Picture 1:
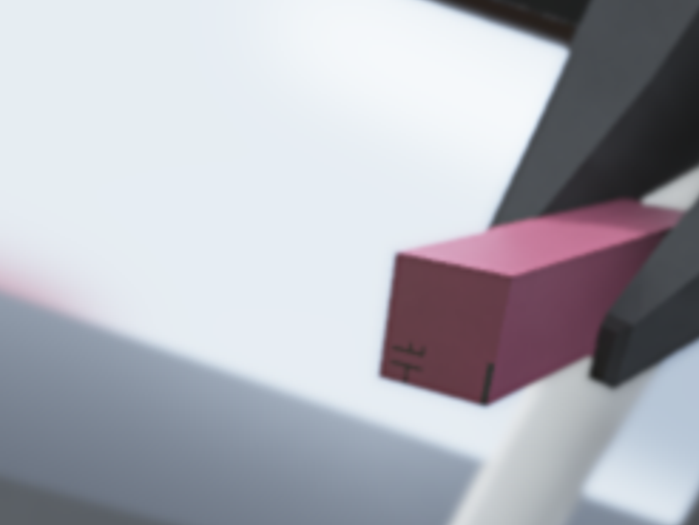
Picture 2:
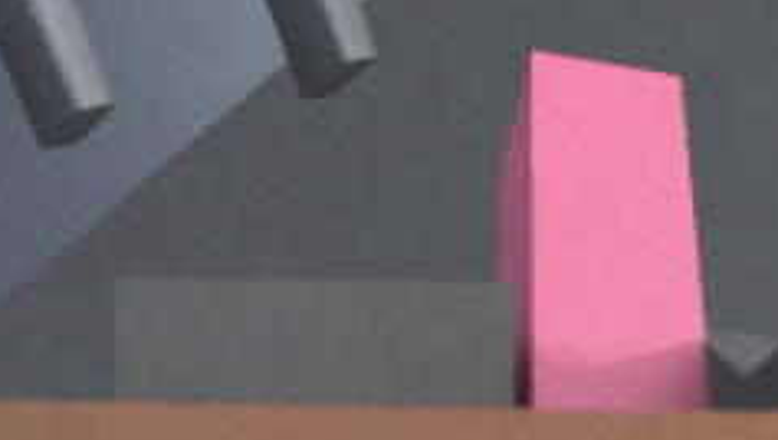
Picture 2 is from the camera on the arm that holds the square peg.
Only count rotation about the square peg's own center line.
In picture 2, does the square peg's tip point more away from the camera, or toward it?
Away

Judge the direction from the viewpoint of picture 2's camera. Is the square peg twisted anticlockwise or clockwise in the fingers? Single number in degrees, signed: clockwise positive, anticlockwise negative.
11

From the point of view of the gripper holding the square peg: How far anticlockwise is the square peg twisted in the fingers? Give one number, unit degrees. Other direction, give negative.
-11

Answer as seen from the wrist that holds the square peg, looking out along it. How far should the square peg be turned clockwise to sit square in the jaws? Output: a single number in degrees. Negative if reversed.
-11

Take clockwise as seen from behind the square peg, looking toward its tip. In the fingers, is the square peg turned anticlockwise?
No
